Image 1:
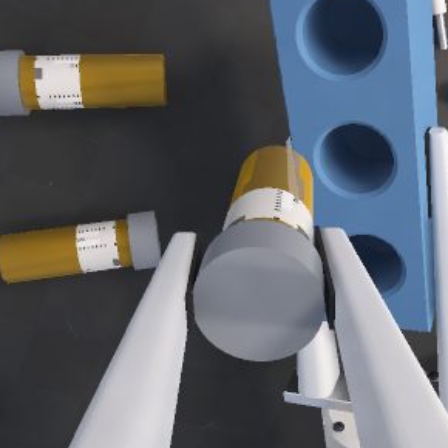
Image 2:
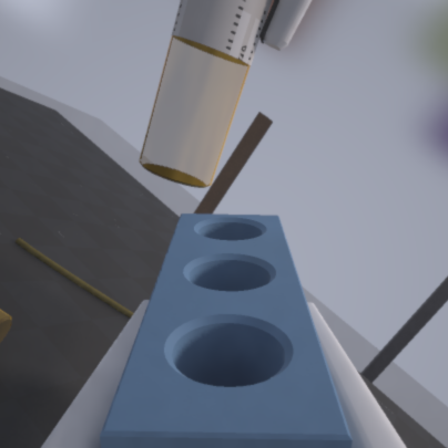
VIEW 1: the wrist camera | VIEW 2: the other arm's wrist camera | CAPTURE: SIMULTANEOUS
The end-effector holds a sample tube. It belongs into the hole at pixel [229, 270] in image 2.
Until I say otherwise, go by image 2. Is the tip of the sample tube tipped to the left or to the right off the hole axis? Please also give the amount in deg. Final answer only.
18 degrees left
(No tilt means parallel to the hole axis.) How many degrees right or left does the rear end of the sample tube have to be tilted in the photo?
18° left.
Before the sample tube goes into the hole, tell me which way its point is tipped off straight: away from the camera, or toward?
Toward
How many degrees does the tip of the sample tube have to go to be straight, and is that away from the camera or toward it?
2°, away from the camera
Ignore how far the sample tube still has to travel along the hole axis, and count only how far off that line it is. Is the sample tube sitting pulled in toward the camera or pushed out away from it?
Pushed out away from the camera, 8 mm.
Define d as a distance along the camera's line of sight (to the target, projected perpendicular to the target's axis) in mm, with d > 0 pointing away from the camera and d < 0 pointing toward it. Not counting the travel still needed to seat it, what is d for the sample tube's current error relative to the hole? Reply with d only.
8
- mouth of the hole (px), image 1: (354, 161)
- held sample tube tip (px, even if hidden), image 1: (276, 179)
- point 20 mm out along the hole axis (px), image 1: (339, 186)
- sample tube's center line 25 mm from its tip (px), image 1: (271, 211)
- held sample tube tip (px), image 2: (175, 175)
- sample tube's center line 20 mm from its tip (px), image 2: (194, 109)
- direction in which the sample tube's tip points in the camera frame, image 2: [-0.33, 0.87, 0.36]
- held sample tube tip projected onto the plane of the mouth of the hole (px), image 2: (178, 261)
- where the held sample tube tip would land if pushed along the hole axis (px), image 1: (304, 144)
